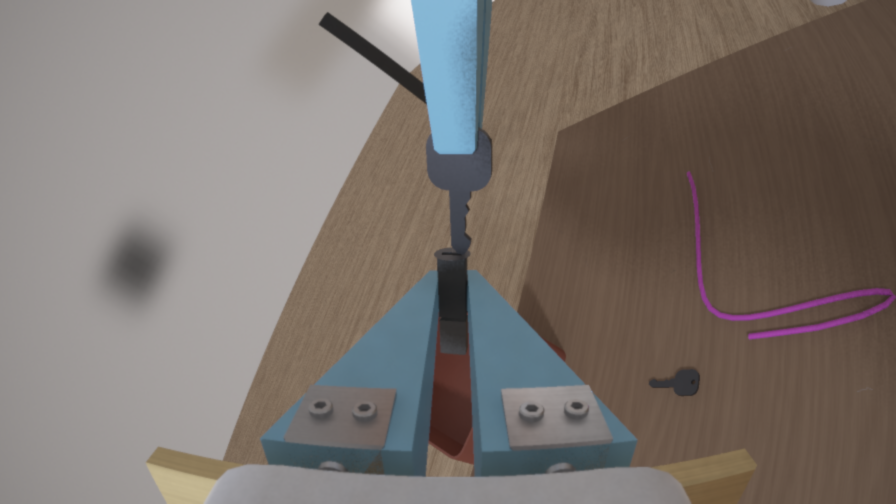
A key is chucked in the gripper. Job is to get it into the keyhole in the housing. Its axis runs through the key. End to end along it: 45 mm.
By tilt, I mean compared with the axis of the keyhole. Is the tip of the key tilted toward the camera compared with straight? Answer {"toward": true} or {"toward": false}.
{"toward": false}
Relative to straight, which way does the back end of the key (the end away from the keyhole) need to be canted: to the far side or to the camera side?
Far side
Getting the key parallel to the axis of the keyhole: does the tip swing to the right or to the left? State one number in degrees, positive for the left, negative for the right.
1
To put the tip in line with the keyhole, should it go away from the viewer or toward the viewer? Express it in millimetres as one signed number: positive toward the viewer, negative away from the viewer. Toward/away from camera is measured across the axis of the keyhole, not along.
-0.5
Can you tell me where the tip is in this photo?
(461, 252)
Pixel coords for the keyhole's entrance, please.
(452, 253)
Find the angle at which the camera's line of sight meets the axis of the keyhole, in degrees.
69°
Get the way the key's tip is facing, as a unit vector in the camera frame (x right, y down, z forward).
[0.04, 0.89, 0.46]
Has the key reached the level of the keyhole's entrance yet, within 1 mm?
Yes
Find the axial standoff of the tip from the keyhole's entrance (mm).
0.6 mm
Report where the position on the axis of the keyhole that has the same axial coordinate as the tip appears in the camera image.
(452, 252)
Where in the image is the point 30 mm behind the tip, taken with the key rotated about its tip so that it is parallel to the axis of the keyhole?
(460, 168)
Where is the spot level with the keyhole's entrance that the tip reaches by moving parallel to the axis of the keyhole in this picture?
(461, 254)
